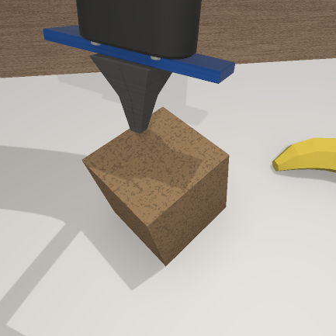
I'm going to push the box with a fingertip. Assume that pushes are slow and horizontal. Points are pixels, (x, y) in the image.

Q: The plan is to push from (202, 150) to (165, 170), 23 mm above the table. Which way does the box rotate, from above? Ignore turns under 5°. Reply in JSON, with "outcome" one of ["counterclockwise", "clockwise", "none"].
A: {"outcome": "counterclockwise"}
